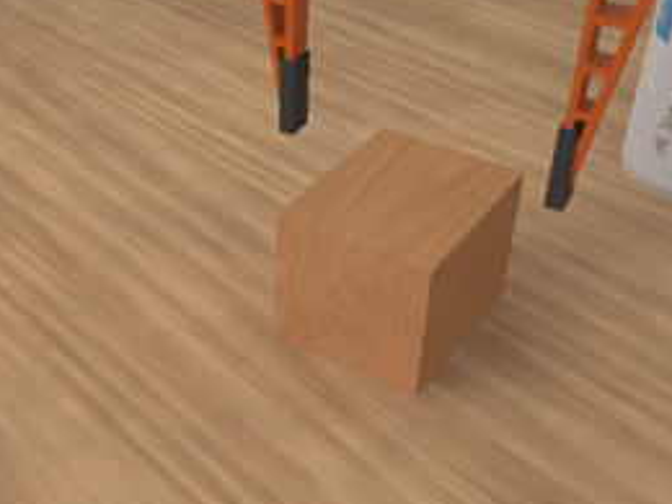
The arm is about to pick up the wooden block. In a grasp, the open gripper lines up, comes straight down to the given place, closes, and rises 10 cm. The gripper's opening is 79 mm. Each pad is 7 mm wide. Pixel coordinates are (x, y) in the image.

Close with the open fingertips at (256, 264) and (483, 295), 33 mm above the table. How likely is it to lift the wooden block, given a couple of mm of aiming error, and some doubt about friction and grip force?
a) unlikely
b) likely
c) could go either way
c
